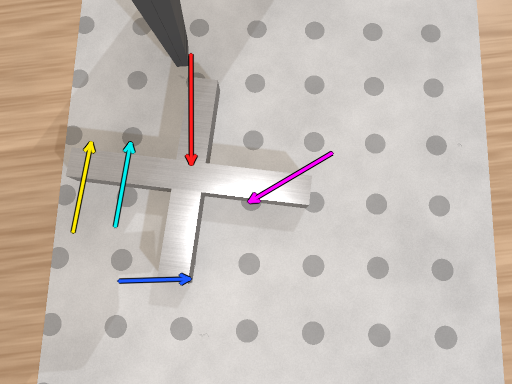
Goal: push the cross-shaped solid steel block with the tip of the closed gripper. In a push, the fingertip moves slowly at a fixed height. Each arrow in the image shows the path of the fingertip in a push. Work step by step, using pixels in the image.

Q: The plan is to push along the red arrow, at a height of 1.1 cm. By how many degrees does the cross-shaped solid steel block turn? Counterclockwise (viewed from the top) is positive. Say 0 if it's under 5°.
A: Center of mass: [190, 178]
Path: [191, 54] to [191, 163]
Looking along the push, its line passes 0.1 cm left of the center of mass.
That leaves almost no lever to turn it.
Answer: 0
